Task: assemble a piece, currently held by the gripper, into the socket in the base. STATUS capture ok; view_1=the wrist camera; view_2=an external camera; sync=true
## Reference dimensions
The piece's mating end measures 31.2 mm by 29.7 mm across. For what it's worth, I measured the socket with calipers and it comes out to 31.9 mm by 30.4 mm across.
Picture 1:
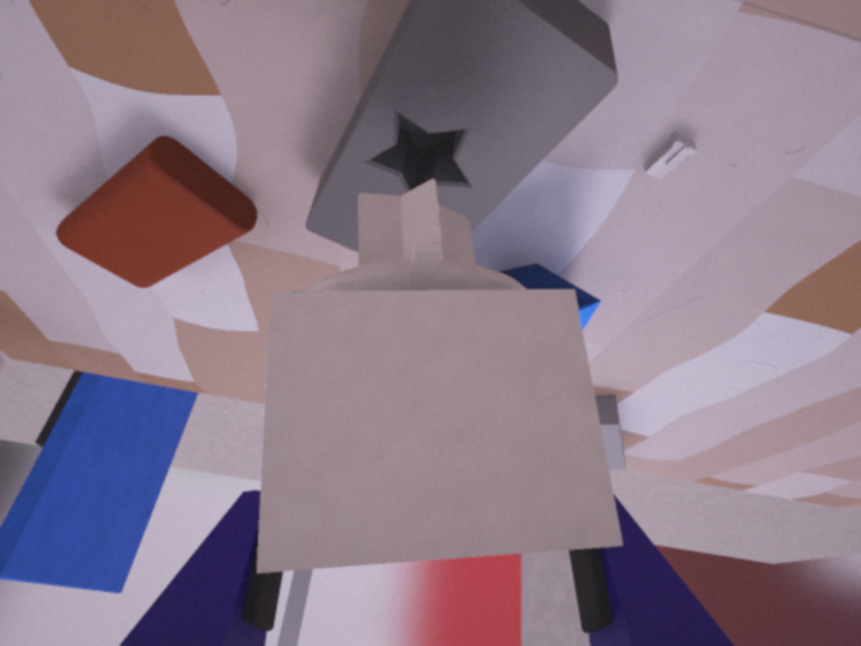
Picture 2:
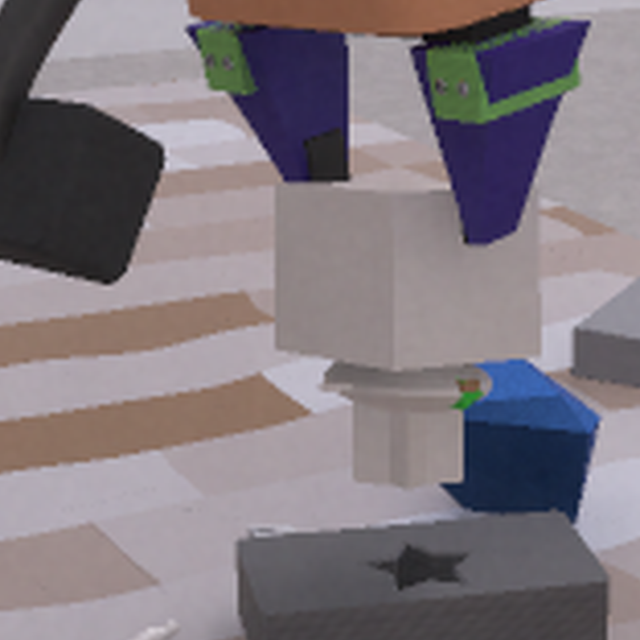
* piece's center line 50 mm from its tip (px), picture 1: (420, 398)

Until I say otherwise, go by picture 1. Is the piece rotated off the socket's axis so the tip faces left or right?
left

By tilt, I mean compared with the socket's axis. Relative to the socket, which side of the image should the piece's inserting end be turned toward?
Right
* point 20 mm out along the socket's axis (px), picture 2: (421, 502)
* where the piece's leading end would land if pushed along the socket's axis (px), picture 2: (408, 571)
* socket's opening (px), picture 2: (420, 565)
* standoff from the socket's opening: 29 mm

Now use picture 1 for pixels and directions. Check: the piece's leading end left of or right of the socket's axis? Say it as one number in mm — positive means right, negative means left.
-1
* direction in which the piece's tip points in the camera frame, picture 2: [-0.01, 0.97, 0.25]

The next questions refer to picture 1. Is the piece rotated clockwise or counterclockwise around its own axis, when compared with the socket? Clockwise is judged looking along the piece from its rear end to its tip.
counterclockwise

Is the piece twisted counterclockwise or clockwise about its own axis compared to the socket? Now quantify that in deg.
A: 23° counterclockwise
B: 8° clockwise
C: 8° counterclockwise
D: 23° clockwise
A
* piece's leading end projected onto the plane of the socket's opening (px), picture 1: (421, 145)

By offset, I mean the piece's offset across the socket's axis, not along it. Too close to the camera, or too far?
Too close.

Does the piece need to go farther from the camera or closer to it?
Farther from the camera, by 5 mm.
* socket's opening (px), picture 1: (422, 160)
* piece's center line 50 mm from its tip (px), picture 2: (406, 303)

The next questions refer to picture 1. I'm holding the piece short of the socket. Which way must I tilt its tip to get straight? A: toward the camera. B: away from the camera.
B

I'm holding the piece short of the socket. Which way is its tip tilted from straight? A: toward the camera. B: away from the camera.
A
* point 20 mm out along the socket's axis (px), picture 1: (414, 207)
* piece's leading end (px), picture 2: (408, 480)
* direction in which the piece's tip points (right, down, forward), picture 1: [-0.07, -0.91, 0.41]
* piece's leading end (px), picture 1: (408, 216)

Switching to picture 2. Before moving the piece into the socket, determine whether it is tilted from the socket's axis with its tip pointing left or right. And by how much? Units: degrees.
right, 1°
